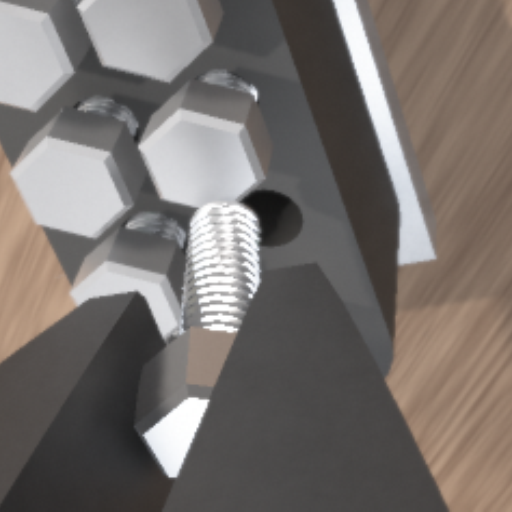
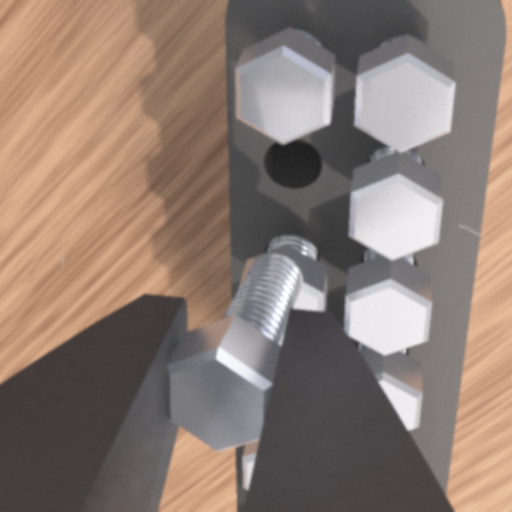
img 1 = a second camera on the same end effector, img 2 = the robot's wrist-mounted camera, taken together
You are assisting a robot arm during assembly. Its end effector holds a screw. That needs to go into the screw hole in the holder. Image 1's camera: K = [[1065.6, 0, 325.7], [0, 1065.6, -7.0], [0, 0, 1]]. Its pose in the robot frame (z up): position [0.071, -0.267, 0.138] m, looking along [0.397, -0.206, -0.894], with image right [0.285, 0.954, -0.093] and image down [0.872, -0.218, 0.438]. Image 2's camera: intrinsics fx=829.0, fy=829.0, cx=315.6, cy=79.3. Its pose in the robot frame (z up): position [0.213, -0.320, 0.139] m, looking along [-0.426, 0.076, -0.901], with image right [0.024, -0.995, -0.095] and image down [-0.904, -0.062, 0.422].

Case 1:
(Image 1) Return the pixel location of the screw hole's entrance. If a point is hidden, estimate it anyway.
(267, 218)
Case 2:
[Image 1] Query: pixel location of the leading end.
(224, 225)
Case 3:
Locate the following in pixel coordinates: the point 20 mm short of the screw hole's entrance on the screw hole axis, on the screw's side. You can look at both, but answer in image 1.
(241, 332)
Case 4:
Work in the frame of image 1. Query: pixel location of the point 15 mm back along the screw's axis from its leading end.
(219, 331)
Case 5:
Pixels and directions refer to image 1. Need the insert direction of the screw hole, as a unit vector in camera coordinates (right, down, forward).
[0.09, -0.44, 0.89]
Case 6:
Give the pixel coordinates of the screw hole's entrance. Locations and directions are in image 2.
(292, 163)
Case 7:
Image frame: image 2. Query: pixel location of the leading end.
(276, 276)
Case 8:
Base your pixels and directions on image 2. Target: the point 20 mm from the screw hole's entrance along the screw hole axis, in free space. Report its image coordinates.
(274, 242)
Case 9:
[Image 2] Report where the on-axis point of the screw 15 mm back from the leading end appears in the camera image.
(247, 339)
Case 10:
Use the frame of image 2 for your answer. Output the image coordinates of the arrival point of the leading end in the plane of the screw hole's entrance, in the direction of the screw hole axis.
(289, 219)
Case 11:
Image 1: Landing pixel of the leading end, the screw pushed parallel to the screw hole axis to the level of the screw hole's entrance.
(245, 152)
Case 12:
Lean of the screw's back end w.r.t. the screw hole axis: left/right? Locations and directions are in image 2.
Left
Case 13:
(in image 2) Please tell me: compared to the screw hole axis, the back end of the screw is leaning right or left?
Left
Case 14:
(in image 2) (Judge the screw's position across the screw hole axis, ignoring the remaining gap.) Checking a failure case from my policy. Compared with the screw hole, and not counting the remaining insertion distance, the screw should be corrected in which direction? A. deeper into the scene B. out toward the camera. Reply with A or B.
B
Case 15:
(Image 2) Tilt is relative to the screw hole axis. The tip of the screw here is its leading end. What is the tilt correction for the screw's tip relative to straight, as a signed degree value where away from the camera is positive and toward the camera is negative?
-6°
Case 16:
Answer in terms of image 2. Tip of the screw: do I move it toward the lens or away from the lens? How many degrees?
Toward the lens, 6°
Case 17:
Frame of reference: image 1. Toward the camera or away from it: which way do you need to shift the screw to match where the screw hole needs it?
Away
